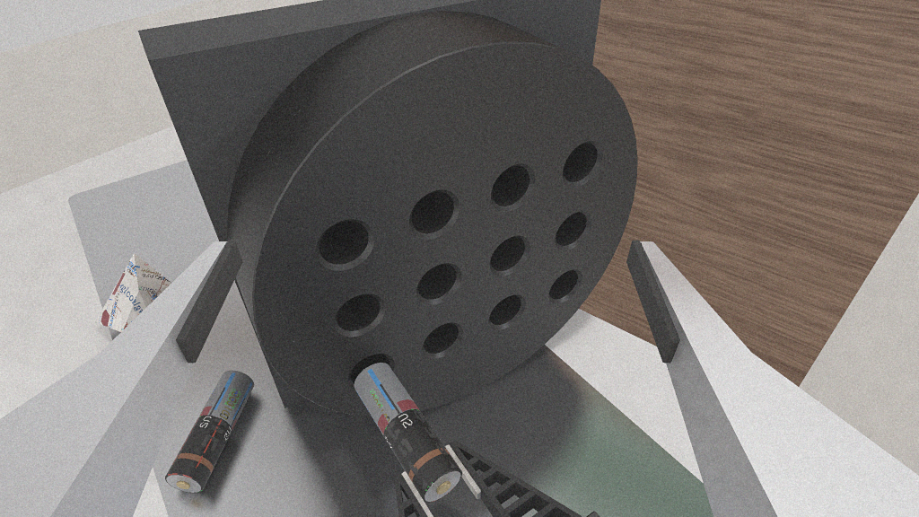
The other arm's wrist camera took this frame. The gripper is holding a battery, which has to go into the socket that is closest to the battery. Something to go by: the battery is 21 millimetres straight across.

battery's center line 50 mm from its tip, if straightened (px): [413, 452]
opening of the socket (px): [371, 372]
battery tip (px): [372, 377]
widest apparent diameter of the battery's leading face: 41 px
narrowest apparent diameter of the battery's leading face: 23 px
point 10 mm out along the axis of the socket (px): [379, 385]

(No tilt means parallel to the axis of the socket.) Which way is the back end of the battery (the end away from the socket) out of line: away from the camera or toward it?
Away from the camera

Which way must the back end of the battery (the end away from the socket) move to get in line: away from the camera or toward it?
Toward it
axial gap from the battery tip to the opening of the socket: 3 mm
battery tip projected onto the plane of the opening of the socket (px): [370, 373]

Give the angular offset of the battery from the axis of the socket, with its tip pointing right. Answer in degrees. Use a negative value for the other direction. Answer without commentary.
-3

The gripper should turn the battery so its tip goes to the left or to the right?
So the tip goes to the right.
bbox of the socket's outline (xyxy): [351, 356, 390, 387]
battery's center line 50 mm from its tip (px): [420, 451]
